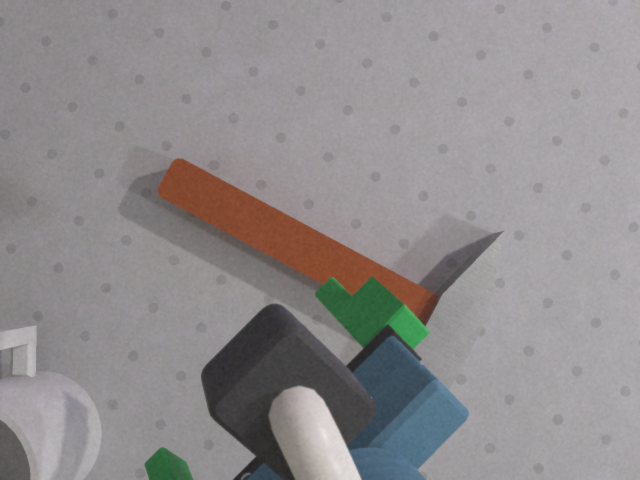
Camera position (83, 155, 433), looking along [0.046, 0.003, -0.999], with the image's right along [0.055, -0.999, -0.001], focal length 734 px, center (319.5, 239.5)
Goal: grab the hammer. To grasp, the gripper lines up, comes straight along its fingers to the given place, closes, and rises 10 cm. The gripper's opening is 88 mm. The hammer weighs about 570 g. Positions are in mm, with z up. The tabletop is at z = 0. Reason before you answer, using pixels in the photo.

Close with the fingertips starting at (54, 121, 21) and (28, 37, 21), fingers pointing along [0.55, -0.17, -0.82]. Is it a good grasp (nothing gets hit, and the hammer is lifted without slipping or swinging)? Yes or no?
Open fingertips: (378, 328) and (526, 384)
Their height above the table: 21 mm
Way in: clear.
The fingers overlap it by 14 mm from their tips.
Width at the pads: 27 mm
Once gripped, the pads press on it head-on.
Weight: about 570 g
Center of mass: (431, 324)
The pads can hold that.
Answer: Yes
